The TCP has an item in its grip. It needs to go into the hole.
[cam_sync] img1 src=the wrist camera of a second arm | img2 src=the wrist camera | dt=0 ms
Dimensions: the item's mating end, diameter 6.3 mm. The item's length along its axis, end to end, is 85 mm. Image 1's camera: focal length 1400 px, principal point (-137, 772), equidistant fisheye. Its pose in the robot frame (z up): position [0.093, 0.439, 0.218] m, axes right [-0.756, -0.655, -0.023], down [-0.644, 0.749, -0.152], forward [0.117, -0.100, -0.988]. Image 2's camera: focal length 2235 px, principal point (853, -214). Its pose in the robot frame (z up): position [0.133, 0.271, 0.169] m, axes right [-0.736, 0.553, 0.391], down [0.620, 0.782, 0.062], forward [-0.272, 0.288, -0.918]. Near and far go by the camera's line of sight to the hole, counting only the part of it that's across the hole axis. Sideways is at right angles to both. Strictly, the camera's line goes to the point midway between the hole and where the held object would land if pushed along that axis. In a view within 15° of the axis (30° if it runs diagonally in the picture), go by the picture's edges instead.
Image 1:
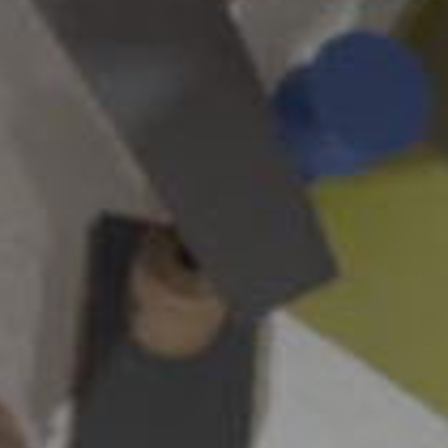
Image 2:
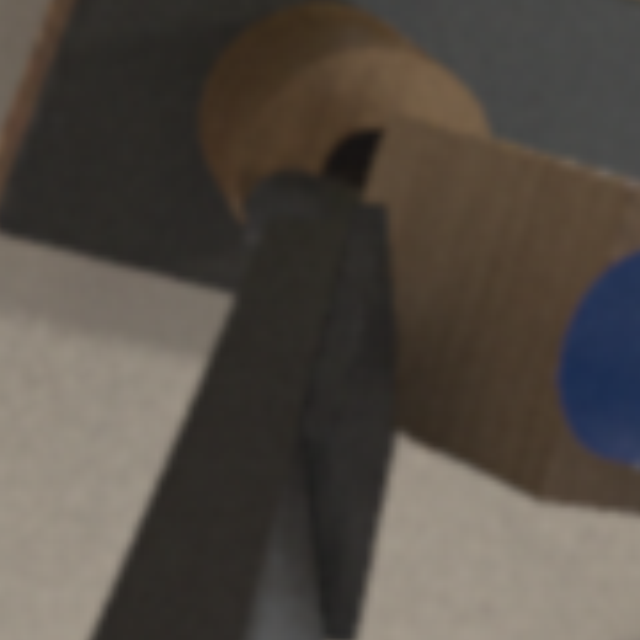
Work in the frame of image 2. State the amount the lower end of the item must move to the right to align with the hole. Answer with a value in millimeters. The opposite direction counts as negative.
6.3

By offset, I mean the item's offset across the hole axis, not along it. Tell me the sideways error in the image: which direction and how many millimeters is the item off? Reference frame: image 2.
Left, 6.3 mm

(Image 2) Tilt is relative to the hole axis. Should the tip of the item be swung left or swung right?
It should be swung right.

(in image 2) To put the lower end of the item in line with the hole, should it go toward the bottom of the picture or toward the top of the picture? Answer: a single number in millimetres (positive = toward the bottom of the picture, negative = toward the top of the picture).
-1.6

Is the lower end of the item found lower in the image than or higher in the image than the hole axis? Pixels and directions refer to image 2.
lower
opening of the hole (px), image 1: (193, 254)
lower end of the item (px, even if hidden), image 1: (174, 220)
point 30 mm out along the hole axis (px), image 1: (231, 156)
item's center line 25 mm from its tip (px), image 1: (217, 192)
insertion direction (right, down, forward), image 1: [0.02, 0.15, 0.99]
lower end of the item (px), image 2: (279, 211)
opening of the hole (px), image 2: (369, 175)
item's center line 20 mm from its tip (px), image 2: (446, 276)
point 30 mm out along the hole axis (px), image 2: (471, 292)
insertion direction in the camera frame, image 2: [-0.39, -0.06, 0.92]
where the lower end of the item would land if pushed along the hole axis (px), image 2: (276, 207)
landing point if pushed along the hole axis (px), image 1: (173, 224)
